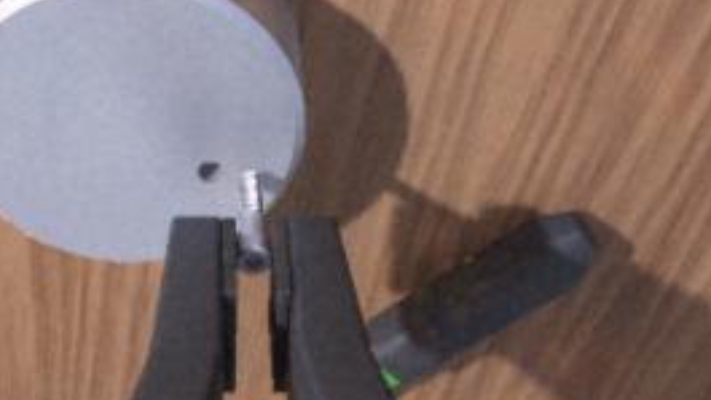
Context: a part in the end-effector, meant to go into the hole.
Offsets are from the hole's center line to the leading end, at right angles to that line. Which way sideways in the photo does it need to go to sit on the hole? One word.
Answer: left

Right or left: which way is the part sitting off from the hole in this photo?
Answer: right
